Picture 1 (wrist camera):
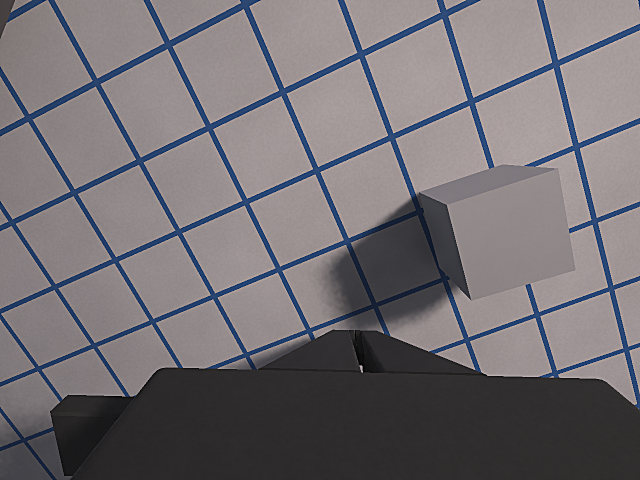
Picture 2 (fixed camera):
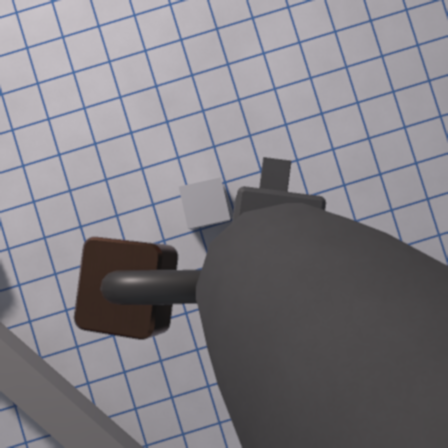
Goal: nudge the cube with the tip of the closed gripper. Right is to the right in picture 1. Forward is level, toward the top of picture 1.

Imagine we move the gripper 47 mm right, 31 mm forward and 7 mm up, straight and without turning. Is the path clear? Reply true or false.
false
